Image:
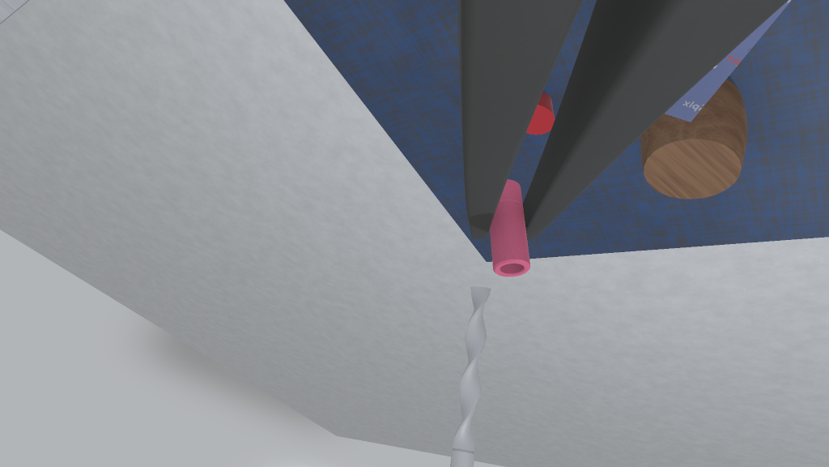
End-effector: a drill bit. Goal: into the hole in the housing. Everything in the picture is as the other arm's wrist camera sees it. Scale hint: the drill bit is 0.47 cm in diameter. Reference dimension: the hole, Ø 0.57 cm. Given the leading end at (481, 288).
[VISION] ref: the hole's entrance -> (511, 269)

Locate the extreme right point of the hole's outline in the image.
(523, 268)

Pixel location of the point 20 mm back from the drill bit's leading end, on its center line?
(471, 374)

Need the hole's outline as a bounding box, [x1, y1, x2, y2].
[499, 264, 523, 274]

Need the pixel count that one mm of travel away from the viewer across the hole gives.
1.9

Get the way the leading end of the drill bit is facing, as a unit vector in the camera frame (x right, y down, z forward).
[0.15, -0.90, 0.42]

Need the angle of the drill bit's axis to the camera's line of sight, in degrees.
70°

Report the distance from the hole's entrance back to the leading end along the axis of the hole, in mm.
5.8 mm

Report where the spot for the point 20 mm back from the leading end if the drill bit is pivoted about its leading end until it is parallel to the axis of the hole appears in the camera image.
(486, 373)

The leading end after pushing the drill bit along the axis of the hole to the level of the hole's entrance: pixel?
(479, 266)

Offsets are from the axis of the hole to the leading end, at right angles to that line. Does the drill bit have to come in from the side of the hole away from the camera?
No

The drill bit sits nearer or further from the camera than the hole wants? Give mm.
Nearer, 3.2 mm.

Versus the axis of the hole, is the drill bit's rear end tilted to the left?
yes

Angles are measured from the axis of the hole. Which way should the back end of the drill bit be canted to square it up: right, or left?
It should be canted right.

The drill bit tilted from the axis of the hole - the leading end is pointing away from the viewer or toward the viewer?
toward
